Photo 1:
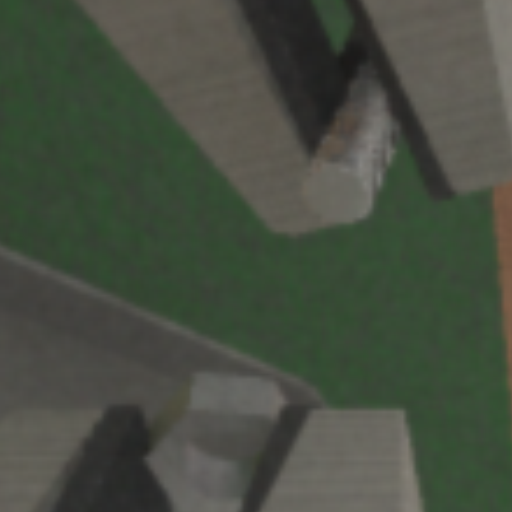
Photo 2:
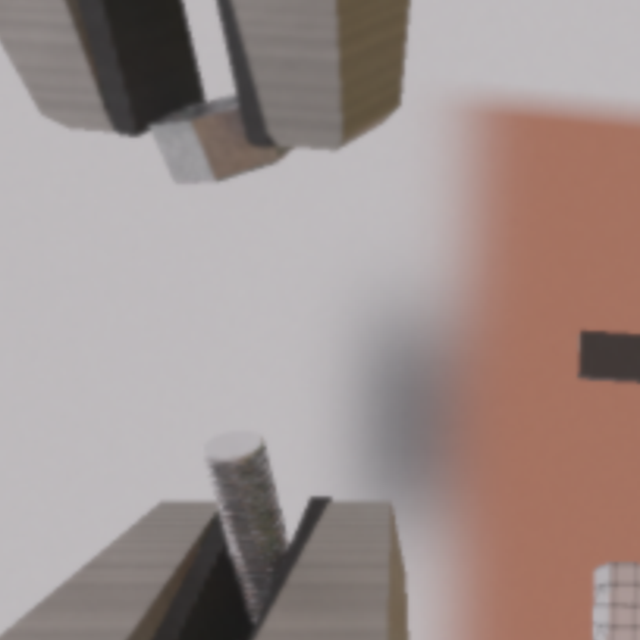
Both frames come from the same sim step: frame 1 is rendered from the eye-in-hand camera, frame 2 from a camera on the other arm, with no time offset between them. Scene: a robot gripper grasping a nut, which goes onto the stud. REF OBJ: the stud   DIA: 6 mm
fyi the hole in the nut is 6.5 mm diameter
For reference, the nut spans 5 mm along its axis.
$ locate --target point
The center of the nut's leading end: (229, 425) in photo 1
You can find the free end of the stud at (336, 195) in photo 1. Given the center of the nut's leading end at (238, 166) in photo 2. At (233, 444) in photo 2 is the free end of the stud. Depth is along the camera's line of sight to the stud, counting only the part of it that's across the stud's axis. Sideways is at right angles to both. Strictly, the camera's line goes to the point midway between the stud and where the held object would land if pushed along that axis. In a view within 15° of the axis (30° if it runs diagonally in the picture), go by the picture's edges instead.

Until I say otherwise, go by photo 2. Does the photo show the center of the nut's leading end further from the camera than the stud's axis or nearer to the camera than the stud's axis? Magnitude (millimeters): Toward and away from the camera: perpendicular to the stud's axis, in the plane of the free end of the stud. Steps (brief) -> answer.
Photo 2: leading end at (238, 166), stud at (233, 444)
Photo 1: leading end at (229, 425), stud at (336, 195)
Let g be the gap along the axis, d the offset away from photo 2's camera, and s the offset to the right in photo 2
s ≈ 6.1 mm
In photo 2 it looks 23.6 mm out along the axis: 0.89 g + 0.47 d - 0.01 s = 23.6
In photo 1 it looks -0.4 mm across the axis (right is positive): 0.92 d - 0.39 s = -0.4
Solving: g = 25.4 mm, d = 2.2 mm
So: 2.2 mm further
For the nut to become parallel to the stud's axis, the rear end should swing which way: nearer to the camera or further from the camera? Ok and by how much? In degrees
7° nearer
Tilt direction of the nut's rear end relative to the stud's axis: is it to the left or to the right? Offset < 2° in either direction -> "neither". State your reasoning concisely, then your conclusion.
Leading end at (238, 166)
10 mm back along its center line: (189, 46)
If it were straight, that would be at (211, 44)
The difference has a component of 21.6 px to the left
At about 12.77 px/mm, that's 21.6 / 12.77 = 1.7 mm
Its rear end leans asin(1.7 / 10) = 10° that way, so its leading end points to the right
So: left
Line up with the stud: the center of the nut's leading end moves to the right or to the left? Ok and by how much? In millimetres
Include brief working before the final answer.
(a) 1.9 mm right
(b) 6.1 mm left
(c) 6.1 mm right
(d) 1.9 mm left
Leading end at (238, 166), stud at (233, 444)
Gap along the axis ≈ 25.6 mm
Pushed straight on, it lands at (295, 422)
Its miss has a component of 65.6 px to the right
Scale that way ≈ 10.7 px/mm
Offset = 65.6 / 10.7 = 6.1 mm
So: b
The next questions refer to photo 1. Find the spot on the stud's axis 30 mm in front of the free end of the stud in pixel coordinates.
(245, 401)
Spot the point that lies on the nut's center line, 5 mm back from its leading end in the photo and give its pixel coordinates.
(225, 465)
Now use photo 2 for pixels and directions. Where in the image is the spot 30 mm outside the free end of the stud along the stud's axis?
(150, 128)
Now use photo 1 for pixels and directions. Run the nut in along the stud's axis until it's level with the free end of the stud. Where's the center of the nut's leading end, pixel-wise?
(307, 251)
